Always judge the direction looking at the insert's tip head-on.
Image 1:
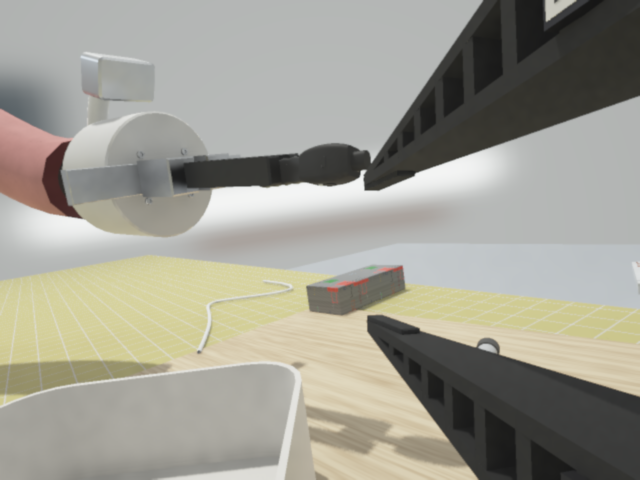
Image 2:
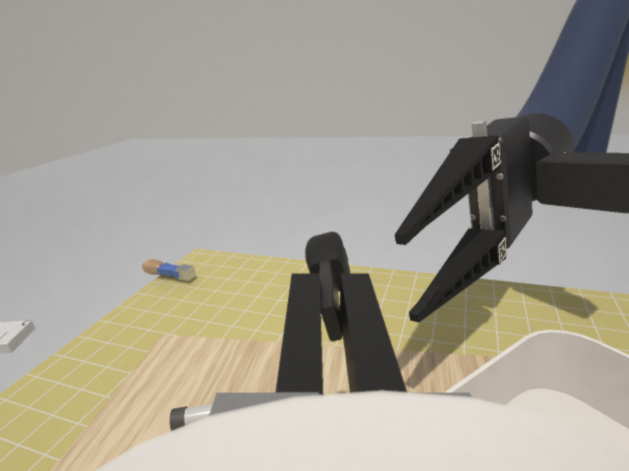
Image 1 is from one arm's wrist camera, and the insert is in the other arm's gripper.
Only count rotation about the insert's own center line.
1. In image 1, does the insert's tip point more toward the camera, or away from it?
Toward
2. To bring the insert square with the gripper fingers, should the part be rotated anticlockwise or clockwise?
Anticlockwise
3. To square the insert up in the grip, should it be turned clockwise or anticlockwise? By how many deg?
Anticlockwise, 16 deg
